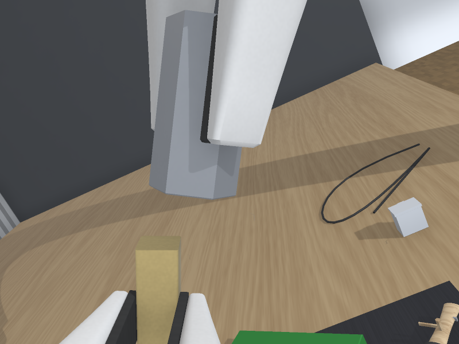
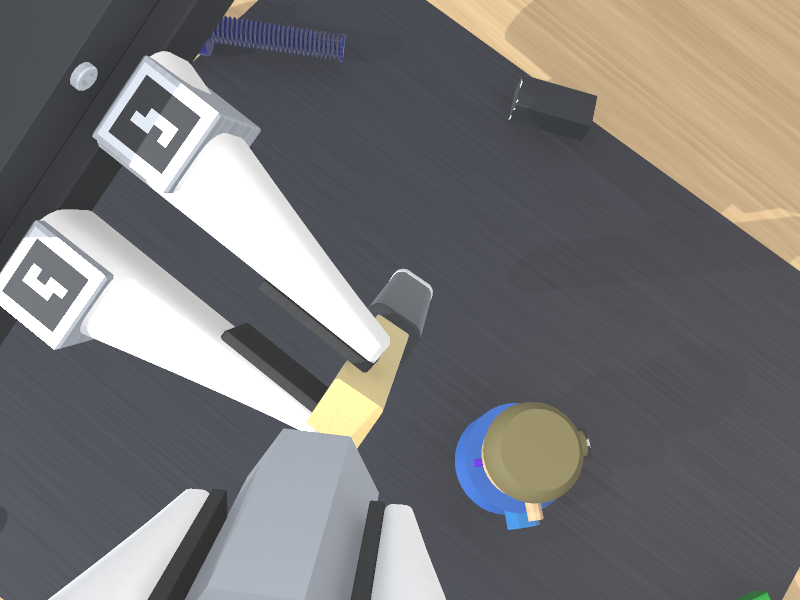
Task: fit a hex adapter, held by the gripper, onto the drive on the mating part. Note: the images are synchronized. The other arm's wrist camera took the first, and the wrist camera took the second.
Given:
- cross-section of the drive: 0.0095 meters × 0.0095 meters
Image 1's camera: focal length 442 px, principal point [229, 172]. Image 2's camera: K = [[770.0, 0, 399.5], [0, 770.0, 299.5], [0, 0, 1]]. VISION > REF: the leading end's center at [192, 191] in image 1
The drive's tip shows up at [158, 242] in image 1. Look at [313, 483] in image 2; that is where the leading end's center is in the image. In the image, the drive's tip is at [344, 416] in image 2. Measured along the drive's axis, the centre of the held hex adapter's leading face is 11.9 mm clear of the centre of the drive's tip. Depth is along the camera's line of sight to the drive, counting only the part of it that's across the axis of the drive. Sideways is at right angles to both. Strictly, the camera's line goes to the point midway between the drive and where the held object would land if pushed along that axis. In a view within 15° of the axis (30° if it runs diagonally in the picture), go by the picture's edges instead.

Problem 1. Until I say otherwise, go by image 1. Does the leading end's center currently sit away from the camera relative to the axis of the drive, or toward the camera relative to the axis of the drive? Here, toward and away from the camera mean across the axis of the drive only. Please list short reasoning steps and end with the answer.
Image 1: leading end at [192, 191], drive at [158, 242]
Image 2: leading end at [313, 483], drive at [344, 416]
Let g be the gap along the axis, d the offset away from image 1's camera, and s the offset to the right in image 1
s ≈ 7.6 mm
In image 1 it looks 11.4 mm out along the axis: 0.94 g + 0.34 d - 0.01 s = 11.4
In image 2 it looks 0.4 mm across the axis (right is positive): 1.0 d - 0.05 s = 0.4
Solving: g = 11.9 mm, d = 0.8 mm
Final answer: Away
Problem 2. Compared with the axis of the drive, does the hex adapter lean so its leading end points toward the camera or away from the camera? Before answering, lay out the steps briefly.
If it were straight, the hex adapter would be seen about 76° from end-on
It's seen about 81° from end-on
Its back end leans 81 - 76 = 5° away from the camera, so its leading end points toward the camera
Final answer: Toward
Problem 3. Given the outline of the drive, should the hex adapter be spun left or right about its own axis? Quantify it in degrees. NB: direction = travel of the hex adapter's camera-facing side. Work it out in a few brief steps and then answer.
Across its leading end, its midline runs from [162, 184] to [224, 198]
Matched to the drive, that would run from [154, 186] to [229, 195]
So it's rolled about 32° left
Final answer: Right, 32 degrees
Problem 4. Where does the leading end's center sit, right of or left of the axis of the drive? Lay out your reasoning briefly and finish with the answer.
Leading end at [192, 191], drive at [158, 242]
Gap along the axis ≈ 11.9 mm
Pushed straight on, it lands at [192, 240]
Its miss has a component of 33.2 px right
Scale that way ≈ 4.35 px/mm
Offset = 33.2 / 4.35 = 7.6 mm
Final answer: Right
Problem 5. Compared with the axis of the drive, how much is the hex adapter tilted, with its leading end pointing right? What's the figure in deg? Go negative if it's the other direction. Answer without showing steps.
-6
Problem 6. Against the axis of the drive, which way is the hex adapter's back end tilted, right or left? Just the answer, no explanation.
Right
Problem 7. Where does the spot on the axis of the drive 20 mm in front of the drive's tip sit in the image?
[157, 156]
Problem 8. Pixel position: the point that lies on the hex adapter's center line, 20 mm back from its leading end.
[202, 103]
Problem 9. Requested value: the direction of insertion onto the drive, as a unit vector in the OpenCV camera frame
[-0.02, 0.98, 0.19]
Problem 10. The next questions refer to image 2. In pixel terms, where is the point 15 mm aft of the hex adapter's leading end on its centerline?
[293, 540]
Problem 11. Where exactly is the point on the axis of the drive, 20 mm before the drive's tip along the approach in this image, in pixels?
[323, 457]
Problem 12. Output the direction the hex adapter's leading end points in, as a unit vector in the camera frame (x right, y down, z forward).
[0.06, -0.27, 0.96]
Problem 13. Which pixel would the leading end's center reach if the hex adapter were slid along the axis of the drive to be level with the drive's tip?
[326, 456]
